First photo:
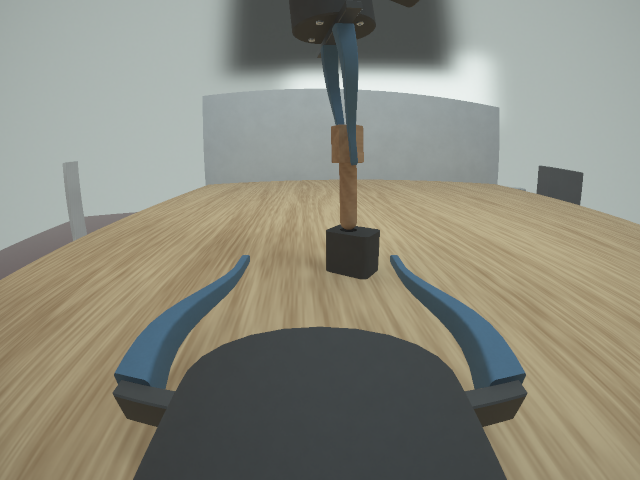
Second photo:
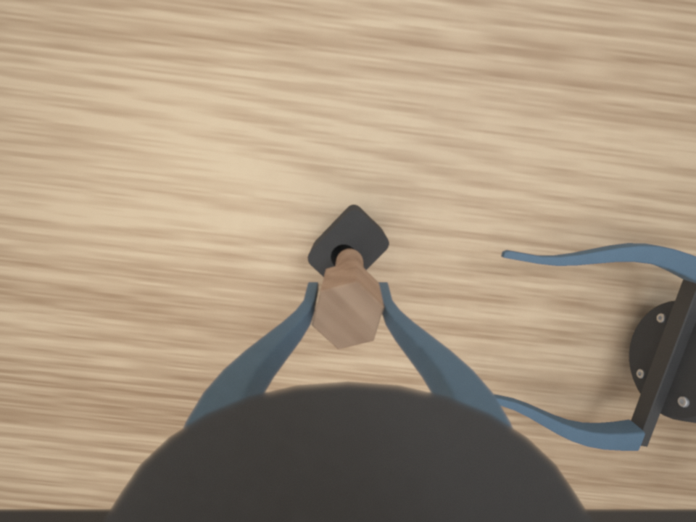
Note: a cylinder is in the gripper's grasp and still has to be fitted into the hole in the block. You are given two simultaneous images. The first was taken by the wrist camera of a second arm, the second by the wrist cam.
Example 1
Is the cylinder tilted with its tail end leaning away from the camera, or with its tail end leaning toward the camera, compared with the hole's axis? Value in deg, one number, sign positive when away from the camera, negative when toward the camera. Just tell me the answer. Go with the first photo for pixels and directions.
1
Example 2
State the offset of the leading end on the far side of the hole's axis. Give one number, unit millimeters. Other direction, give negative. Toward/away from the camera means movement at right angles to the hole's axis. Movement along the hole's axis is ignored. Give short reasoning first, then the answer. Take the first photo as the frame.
The first photo: leading end at (348, 229), hole at (348, 229)
The second photo: leading end at (349, 259), hole at (343, 257)
Let g be the gap along the axis, d the offset away from the first photo's camera, and s the offset to the right in the first photo
s ≈ 0.1 mm
In the first photo it looks 0.3 mm out along the axis: 0.97 g + 0.25 d = 0.3
In the second photo it looks 3.1 mm across the axis (right is positive): -0.97 d + 0.23 s = 3.1
Solving: g = 1.1 mm, d = -3.2 mm
Answer: -3.2
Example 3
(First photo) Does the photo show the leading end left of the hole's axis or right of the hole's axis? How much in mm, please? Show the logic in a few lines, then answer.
Leading end at (348, 229), hole at (348, 229)
Gap along the axis ≈ 1.2 mm
Pushed straight in, it lands at (348, 230)
Its miss has a component of 0.1 px right
Scale that way ≈ 1.31 px/mm
Offset = 0.1 / 1.31 = 0.1 mm
Answer: right, 0.1 mm
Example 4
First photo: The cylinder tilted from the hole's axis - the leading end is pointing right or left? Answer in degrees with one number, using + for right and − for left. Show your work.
Leading end at (348, 229)
50 mm back along its center line: (347, 162)
If it were straight, that would be at (349, 162)
The difference has a component of 1.3 px left
At about 1.37 px/mm, that's 1.3 / 1.37 = 0.9 mm
Its tail end leans asin(0.9 / 50) = 1° that way, so its leading end points right
Answer: 1
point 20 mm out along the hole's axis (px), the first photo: (348, 204)
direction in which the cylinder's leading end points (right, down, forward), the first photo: [0.03, 0.96, 0.28]
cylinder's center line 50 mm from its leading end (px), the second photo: (348, 289)
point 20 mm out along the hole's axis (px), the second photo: (343, 266)
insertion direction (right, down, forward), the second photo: [0.00, -0.22, 0.98]
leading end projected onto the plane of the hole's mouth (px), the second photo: (349, 258)
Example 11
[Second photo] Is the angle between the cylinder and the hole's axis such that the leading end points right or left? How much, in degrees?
right, 1°
